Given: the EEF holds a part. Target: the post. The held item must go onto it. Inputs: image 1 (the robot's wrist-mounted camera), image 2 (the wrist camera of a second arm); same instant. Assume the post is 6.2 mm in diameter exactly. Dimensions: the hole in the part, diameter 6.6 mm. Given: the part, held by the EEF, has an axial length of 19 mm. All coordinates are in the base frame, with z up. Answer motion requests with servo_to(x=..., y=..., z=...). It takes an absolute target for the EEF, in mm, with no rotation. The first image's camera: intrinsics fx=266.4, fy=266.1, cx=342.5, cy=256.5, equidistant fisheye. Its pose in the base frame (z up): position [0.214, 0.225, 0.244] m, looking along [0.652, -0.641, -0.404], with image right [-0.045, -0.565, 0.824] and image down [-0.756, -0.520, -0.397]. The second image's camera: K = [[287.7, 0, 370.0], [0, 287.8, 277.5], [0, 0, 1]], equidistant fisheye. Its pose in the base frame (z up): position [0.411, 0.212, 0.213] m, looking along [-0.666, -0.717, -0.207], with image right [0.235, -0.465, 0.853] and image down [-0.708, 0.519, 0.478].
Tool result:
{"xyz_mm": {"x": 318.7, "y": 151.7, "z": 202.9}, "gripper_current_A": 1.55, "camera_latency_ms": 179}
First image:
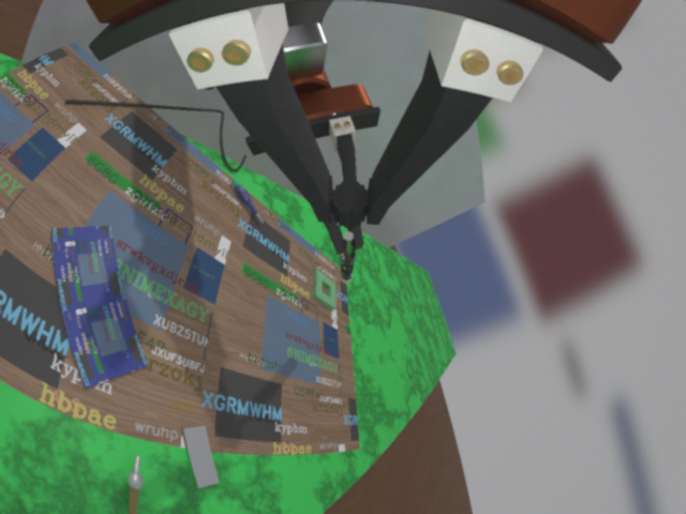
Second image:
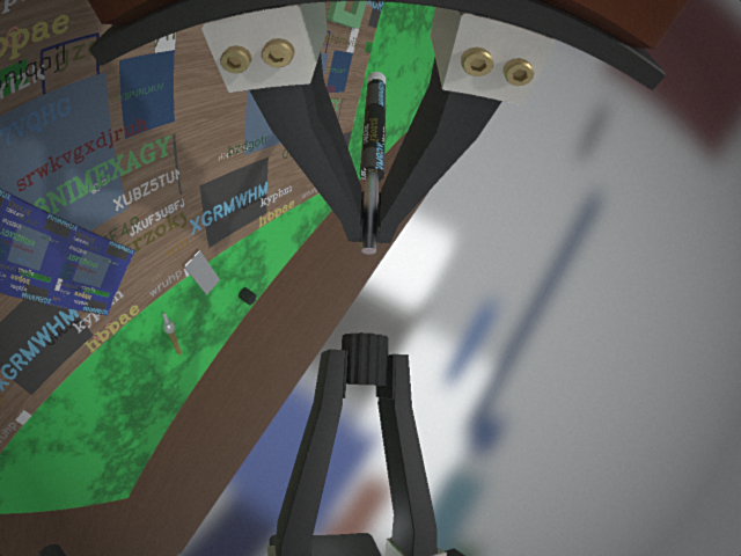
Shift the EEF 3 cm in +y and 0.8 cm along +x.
servo_to(x=326.7, y=181.7, z=202.9)
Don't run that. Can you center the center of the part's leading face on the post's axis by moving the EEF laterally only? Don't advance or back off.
servo_to(x=318.7, y=151.7, z=202.9)
